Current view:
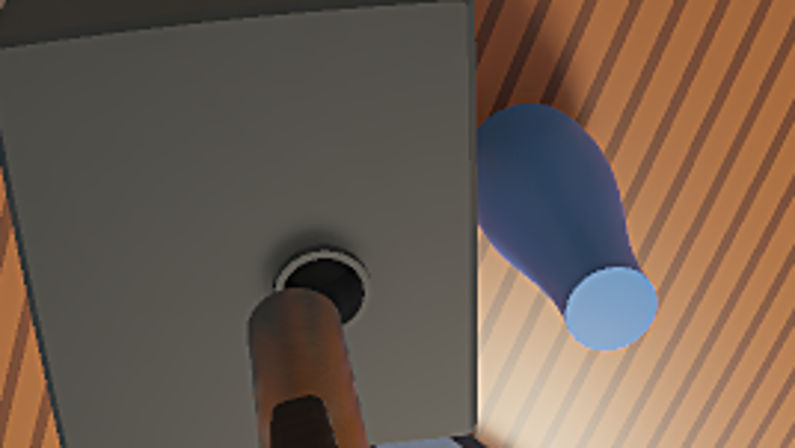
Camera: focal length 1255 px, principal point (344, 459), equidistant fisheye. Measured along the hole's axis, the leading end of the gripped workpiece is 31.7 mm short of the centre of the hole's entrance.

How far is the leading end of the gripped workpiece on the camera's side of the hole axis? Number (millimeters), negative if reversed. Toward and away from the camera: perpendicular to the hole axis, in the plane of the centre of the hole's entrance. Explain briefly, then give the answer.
Leading end at (294, 328), hole at (323, 295)
Gap along the axis ≈ 31.7 mm
Pushed straight in, it lands at (279, 231)
Its miss has a component of 70.2 px towards the camera
Scale that way ≈ 5.34 px/mm
Offset = 70.2 / 5.34 = 13.1 mm
Final answer: 13.1

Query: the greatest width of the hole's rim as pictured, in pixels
83 px

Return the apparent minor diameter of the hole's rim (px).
72 px

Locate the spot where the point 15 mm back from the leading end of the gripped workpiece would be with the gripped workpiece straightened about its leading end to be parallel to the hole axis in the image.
(303, 386)
